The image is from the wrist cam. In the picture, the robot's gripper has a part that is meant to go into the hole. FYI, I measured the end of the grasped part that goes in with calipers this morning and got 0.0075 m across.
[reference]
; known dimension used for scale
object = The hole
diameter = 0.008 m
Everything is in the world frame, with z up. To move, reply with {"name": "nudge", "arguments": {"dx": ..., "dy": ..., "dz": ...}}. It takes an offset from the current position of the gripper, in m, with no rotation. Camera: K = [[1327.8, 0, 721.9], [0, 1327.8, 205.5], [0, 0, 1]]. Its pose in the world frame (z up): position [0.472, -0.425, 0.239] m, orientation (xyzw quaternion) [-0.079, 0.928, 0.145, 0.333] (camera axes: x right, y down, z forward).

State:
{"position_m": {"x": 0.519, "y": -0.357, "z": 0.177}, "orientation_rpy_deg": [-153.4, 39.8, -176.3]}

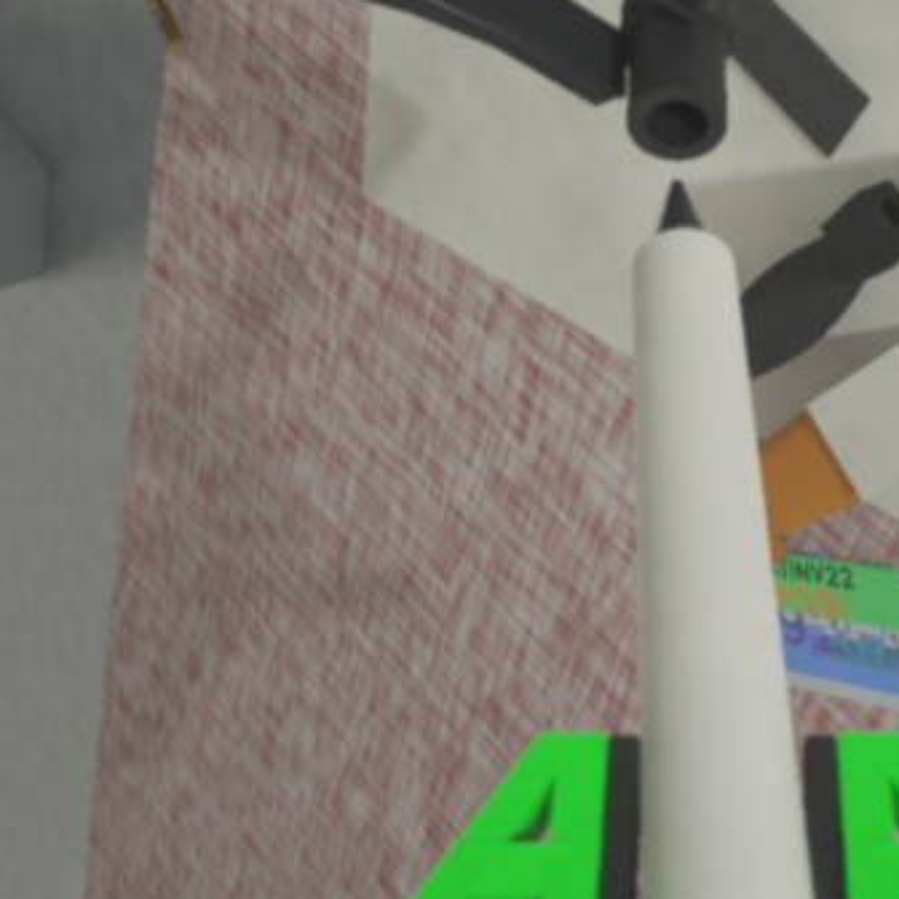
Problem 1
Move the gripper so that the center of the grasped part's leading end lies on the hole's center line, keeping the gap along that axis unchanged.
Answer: {"name": "nudge", "arguments": {"dx": 0.001, "dy": 0.003, "dz": -0.001}}
